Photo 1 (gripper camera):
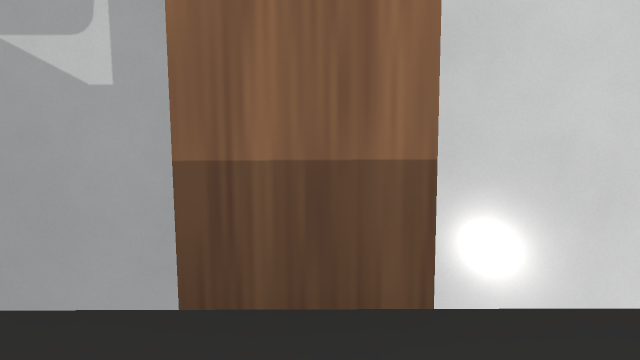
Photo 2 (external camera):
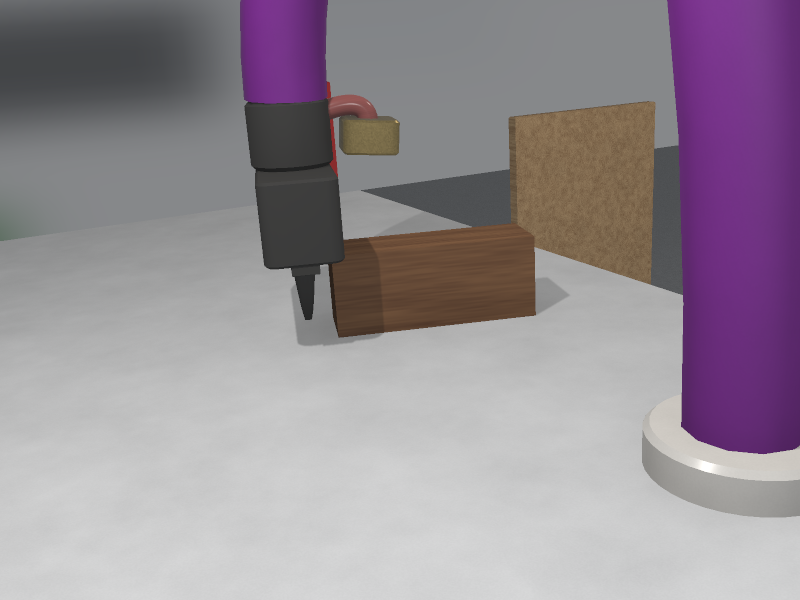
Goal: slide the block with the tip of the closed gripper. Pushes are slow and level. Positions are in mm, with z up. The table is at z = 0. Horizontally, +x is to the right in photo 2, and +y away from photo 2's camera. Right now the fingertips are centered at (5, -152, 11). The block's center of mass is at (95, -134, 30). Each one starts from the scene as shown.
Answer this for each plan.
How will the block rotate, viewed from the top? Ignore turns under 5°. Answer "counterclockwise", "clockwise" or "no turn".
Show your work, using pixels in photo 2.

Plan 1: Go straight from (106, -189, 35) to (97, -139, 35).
Center of mass: (430, 278)
Path: (447, 292) to (433, 273)
Looking along the push, its line passes 1 mm right of the center of mass.
That leaves almost no lever to turn it.
Answer: no turn

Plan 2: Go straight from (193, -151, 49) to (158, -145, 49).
Center of mass: (430, 278)
Path: (567, 250) to (516, 251)
Looking along the push, its line passes 1 mm left of the center of mass.
That leaves almost no lever to turn it.
Answer: no turn
